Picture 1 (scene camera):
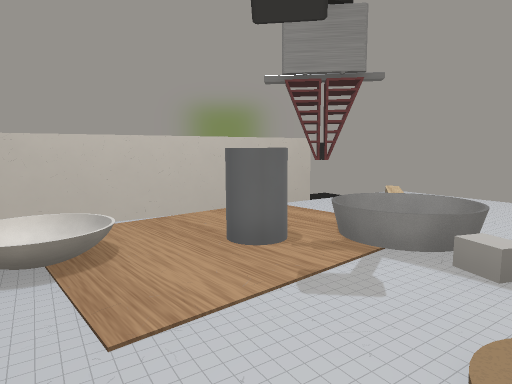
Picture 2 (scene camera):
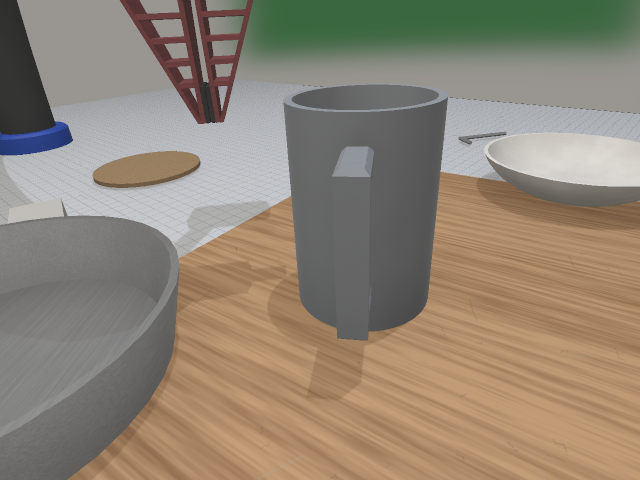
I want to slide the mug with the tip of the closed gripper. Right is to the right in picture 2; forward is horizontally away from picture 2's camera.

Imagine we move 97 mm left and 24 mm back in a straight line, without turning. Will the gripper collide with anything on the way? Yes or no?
No
